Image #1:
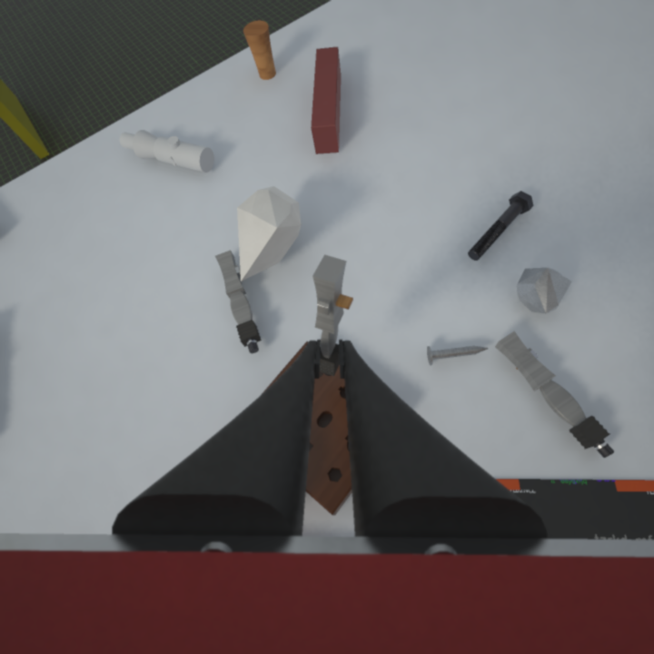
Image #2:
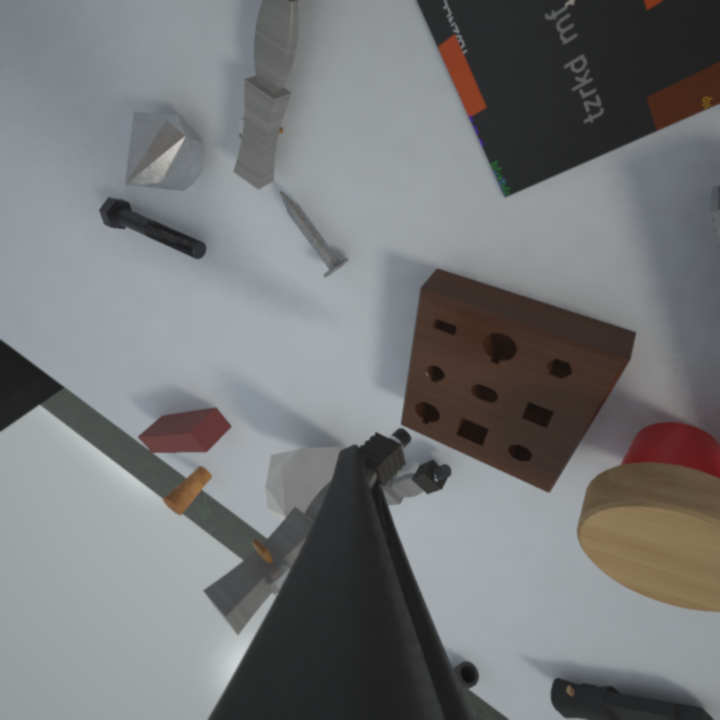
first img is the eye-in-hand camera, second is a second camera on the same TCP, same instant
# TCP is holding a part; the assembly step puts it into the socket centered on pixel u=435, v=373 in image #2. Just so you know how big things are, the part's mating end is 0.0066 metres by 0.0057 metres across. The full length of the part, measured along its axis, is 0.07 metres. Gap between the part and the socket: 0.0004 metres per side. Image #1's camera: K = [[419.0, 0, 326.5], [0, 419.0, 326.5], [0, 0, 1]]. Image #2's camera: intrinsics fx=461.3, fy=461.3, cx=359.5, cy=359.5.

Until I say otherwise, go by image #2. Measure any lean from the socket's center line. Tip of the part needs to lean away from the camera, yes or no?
Yes
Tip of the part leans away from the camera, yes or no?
No
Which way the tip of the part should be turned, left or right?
It should be turned to the left.
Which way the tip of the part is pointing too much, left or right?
It points too much to the right.
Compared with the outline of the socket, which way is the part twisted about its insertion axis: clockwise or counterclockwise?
It's twisted counterclockwise.
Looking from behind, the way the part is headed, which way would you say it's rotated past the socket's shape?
Counterclockwise.
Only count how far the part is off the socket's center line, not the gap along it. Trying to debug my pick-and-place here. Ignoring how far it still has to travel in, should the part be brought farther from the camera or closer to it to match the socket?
Closer
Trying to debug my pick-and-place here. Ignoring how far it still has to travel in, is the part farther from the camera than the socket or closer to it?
Farther
